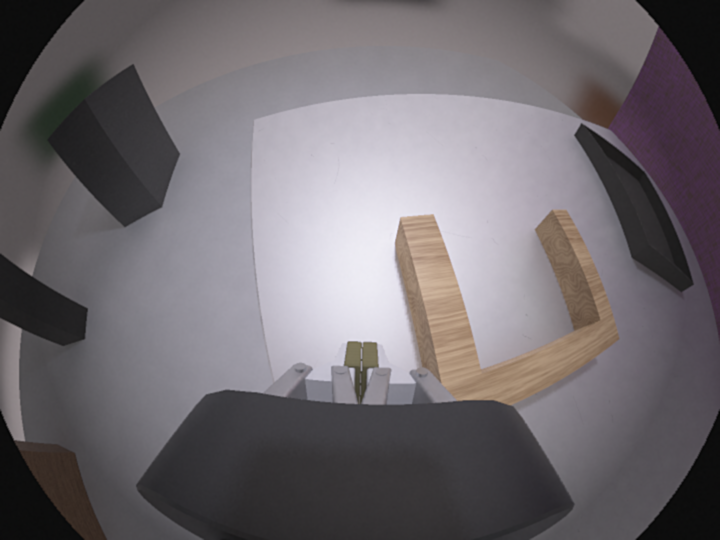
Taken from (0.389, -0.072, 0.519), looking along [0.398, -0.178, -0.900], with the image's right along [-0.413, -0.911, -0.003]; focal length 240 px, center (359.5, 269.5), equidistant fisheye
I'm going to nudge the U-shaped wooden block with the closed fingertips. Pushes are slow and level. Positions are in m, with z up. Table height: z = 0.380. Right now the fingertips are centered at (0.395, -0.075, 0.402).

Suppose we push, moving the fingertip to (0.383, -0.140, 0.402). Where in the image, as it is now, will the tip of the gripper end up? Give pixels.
(479, 326)

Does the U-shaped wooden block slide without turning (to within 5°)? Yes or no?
Yes
